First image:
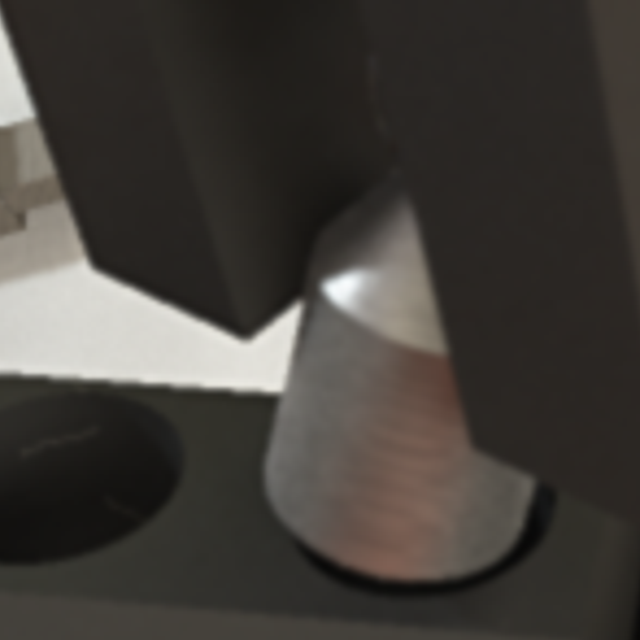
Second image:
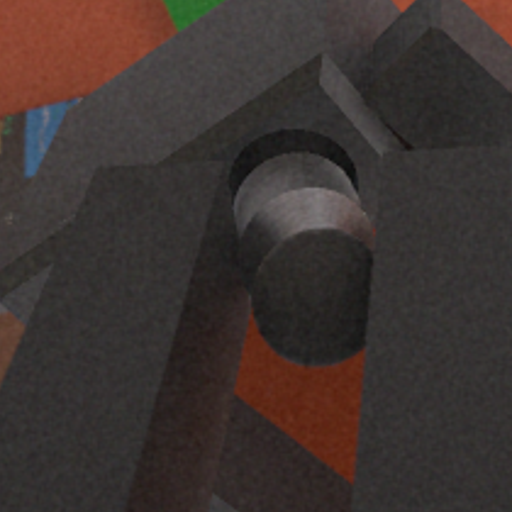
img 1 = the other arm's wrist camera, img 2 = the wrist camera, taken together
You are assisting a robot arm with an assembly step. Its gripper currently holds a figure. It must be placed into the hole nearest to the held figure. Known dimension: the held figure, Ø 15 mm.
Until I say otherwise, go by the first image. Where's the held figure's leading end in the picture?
x=393, y=497

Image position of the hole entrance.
x=422, y=503

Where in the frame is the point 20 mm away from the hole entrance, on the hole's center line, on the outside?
x=397, y=221

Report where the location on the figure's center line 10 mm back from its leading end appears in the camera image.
x=430, y=356

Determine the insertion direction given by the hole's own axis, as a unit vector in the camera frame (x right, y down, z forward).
[0.02, 0.83, 0.55]

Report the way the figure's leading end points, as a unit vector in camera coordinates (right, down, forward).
[-0.25, 0.84, 0.47]

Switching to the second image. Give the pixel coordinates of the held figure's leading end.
x=295, y=211

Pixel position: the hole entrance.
x=293, y=185

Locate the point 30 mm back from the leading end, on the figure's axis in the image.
x=323, y=305

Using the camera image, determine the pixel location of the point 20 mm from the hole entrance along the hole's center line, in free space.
x=283, y=283

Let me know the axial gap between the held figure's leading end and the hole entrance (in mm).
2 mm

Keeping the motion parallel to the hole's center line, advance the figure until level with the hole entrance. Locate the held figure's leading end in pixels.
x=296, y=201

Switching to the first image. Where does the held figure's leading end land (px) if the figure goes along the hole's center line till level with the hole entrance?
x=396, y=525

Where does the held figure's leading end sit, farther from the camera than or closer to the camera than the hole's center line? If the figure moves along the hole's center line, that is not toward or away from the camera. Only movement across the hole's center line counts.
Closer

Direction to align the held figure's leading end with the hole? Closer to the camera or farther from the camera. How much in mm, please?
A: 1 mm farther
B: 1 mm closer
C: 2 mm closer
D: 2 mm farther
D

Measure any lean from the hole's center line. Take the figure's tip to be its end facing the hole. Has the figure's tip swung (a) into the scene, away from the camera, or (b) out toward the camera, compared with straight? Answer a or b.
b

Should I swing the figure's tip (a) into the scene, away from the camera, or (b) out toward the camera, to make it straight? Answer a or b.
a

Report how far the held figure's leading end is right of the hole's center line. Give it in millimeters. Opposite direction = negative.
-2

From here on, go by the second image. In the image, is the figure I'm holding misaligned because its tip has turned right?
No

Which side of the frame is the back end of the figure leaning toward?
Right
